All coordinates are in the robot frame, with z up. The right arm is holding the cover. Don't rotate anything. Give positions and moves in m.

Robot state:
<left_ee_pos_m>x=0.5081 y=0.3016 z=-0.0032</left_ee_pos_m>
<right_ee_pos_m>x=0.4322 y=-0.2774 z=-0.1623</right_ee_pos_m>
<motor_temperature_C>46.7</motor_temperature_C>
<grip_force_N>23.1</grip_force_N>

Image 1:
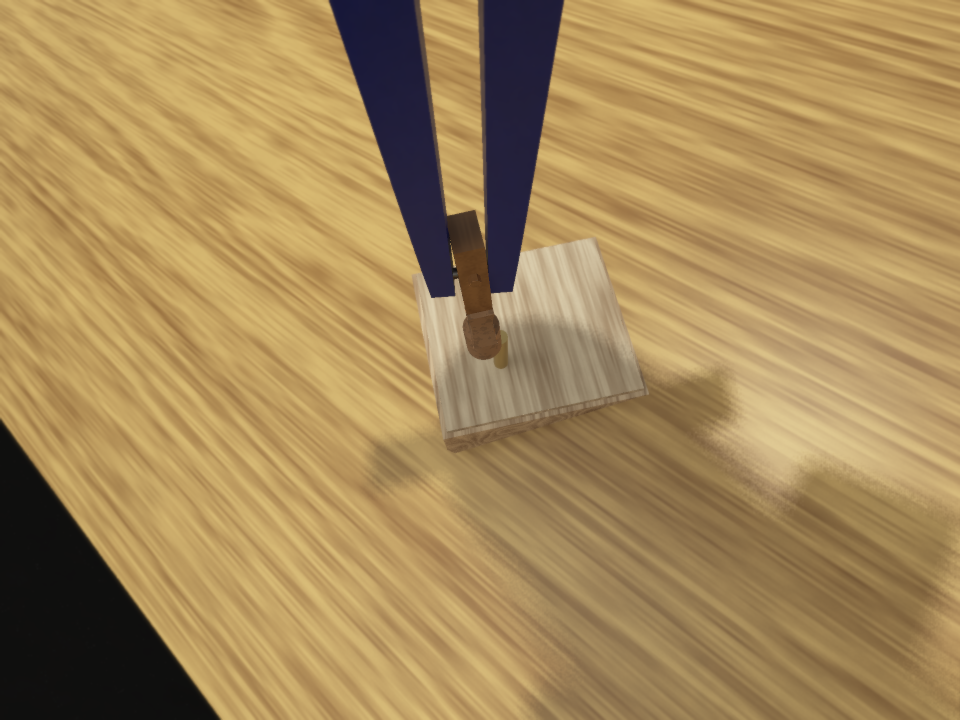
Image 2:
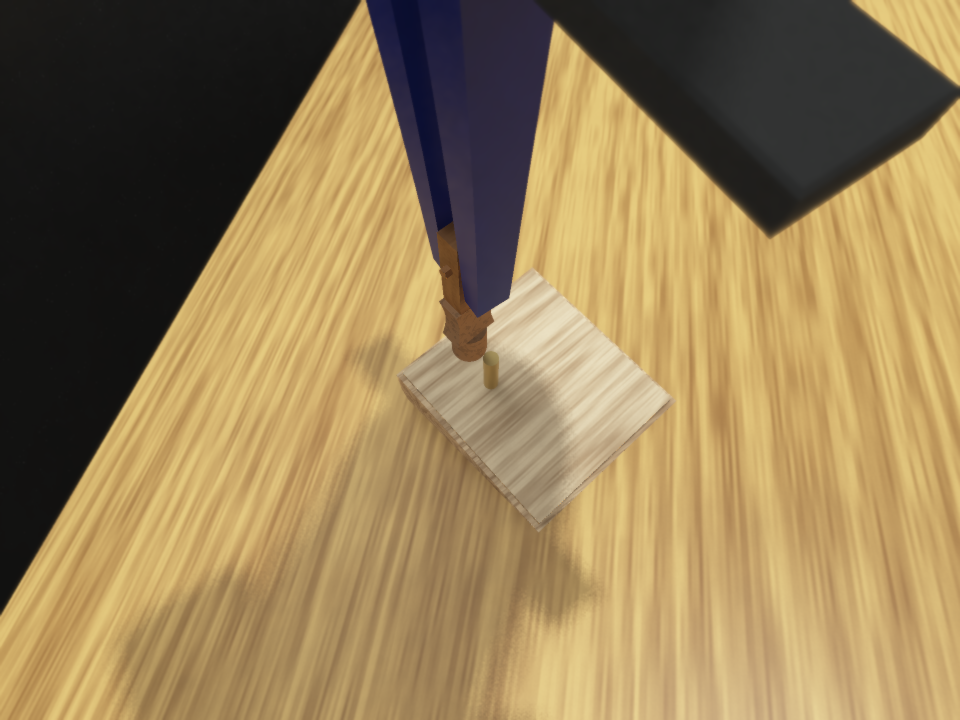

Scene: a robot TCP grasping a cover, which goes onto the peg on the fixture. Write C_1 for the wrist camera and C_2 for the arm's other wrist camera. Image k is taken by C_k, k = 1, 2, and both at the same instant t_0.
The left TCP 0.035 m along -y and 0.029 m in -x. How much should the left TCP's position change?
x=-0.0290 y=-0.0350 z=0.0000
